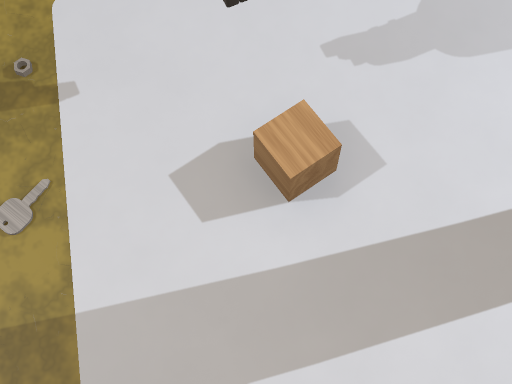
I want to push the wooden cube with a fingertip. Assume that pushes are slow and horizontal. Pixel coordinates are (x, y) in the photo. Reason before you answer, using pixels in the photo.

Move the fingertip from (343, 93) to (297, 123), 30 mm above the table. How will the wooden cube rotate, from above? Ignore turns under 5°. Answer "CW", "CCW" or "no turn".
Center of mass: (296, 151)
Looking along the push, its line passes 16 mm right of the center of mass.
Pushing on the right turns it counterclockwise.
Answer: CCW
